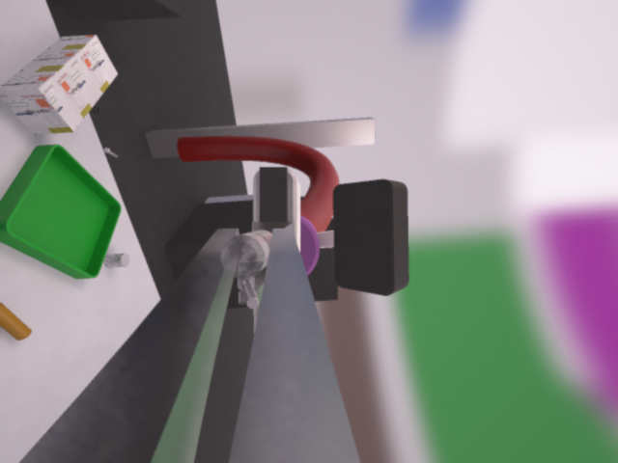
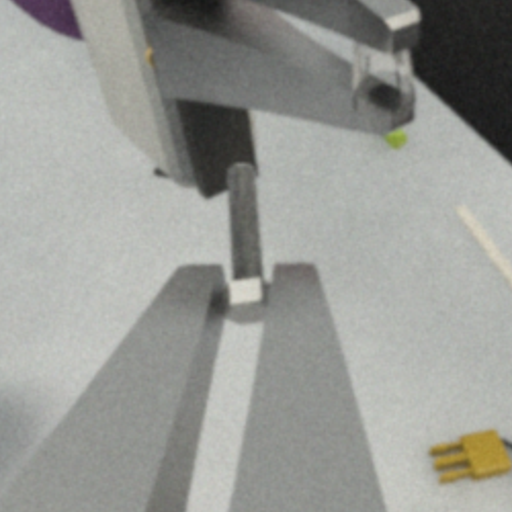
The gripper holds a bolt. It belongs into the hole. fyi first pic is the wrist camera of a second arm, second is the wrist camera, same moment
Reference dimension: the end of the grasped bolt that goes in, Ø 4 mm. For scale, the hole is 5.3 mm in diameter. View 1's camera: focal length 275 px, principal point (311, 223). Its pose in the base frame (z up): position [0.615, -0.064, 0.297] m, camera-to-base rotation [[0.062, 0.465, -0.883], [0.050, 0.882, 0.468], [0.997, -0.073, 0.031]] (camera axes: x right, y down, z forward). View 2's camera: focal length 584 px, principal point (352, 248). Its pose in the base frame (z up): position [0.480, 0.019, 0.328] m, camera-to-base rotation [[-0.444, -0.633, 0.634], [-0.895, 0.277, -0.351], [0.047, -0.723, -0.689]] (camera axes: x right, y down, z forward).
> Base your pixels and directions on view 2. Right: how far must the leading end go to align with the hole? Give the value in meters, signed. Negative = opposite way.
0.0192
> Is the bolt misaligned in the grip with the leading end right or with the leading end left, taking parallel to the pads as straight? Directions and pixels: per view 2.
Left
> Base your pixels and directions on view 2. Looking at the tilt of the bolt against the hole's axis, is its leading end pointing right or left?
Left
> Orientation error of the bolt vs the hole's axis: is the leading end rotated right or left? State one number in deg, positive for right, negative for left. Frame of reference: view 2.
-11
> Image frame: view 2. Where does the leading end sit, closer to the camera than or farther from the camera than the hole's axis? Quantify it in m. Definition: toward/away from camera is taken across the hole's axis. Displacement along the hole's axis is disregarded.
Farther, 0.0081 m
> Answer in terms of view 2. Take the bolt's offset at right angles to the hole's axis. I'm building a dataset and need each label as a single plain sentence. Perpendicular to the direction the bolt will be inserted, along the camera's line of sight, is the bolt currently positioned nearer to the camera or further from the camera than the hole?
It is positioned further from the camera.
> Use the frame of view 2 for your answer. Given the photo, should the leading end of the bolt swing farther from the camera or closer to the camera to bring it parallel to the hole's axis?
Farther
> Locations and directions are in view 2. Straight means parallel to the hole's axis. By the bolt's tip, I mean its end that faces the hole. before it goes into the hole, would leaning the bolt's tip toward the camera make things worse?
yes
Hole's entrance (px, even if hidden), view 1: (261, 245)
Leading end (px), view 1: (253, 303)
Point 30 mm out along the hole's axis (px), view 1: (275, 238)
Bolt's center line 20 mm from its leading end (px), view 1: (245, 282)
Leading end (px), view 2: (241, 171)
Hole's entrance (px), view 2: (384, 100)
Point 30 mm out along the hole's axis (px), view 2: (393, 232)
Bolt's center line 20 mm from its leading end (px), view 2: (249, 302)
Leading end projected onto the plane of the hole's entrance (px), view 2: (251, 132)
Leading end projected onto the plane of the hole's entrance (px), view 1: (245, 314)
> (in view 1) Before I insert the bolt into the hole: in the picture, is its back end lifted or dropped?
Lifted
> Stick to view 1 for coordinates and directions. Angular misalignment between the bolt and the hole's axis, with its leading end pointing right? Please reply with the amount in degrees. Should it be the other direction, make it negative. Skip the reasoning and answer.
20
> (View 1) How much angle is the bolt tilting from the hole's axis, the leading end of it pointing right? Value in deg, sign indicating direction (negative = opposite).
20
